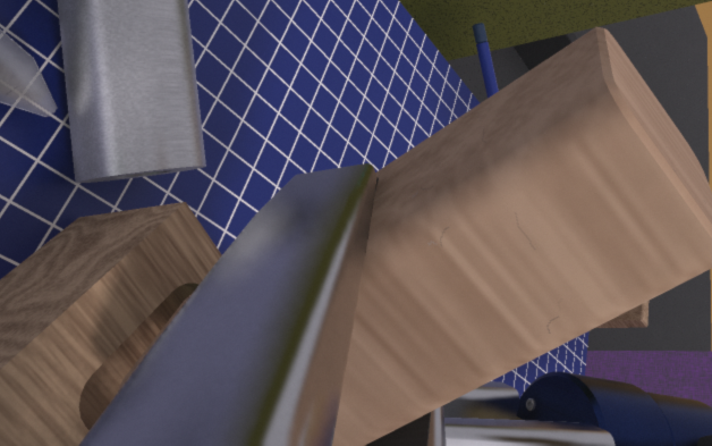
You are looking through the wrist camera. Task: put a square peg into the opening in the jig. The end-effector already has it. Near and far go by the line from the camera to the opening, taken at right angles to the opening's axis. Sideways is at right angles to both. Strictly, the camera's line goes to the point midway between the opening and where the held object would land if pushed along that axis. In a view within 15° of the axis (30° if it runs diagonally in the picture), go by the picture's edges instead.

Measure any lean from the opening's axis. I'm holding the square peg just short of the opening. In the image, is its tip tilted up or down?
Down
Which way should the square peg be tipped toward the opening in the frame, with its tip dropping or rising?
rising
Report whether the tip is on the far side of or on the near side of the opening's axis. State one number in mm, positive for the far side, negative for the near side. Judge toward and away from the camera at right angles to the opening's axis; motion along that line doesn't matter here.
-3.3
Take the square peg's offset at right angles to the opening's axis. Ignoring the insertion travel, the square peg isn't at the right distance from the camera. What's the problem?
It's too close to the camera.
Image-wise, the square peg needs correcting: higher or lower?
Higher
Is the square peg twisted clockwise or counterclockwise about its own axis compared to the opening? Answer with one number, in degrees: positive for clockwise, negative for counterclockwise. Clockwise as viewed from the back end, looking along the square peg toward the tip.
1
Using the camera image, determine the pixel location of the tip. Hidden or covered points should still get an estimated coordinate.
(214, 395)
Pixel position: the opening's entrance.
(181, 388)
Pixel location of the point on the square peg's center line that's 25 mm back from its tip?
(287, 352)
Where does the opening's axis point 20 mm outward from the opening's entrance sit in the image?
(235, 390)
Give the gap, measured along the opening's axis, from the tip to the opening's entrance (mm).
16.9
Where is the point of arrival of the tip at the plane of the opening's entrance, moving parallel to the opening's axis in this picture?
(169, 393)
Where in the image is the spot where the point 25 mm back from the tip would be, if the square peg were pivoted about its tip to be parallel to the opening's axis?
(290, 398)
